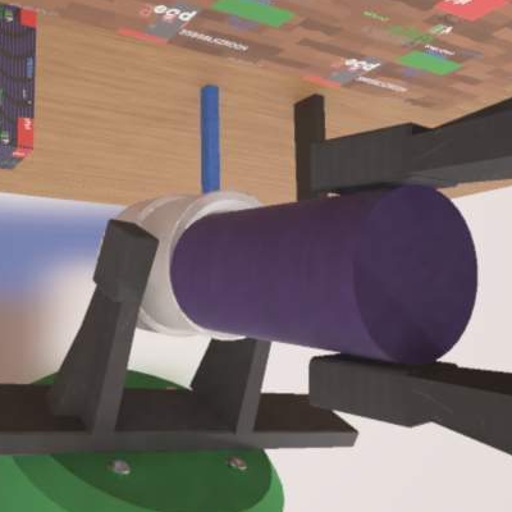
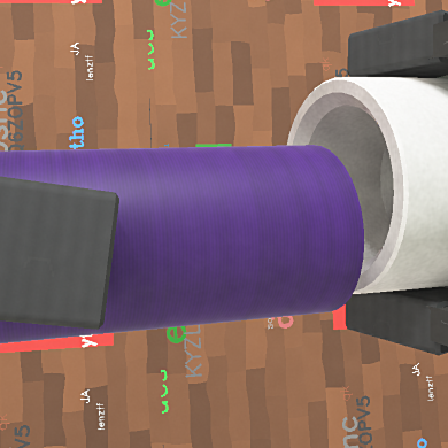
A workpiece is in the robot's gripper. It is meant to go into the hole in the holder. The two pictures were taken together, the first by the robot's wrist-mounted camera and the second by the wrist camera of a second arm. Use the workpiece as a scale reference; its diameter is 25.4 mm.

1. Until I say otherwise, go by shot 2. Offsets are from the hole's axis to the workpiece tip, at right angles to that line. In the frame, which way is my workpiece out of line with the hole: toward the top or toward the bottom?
bottom
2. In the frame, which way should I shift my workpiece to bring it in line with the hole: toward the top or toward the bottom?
top
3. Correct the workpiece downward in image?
No
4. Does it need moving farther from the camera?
Yes.
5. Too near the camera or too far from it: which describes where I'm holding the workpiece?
Too near the camera.
